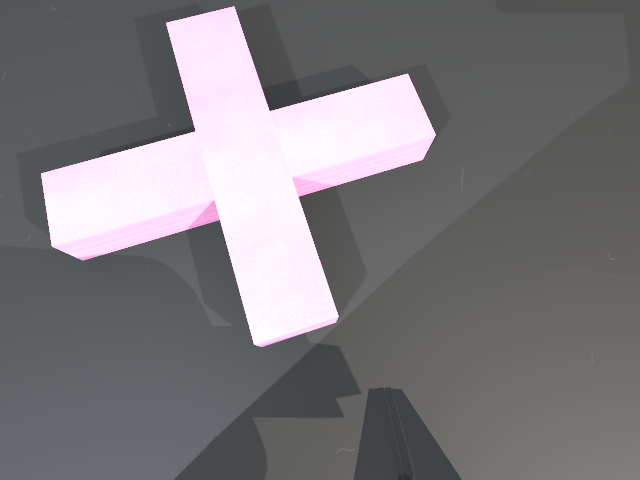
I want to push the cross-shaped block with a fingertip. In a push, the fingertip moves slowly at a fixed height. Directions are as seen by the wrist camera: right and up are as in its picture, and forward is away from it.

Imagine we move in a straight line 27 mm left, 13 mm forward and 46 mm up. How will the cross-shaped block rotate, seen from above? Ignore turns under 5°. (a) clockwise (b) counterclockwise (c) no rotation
c

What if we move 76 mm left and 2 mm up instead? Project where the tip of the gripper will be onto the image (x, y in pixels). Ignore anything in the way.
(150, 397)

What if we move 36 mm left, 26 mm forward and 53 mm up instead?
(280, 240)

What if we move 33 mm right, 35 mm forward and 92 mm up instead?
(449, 145)
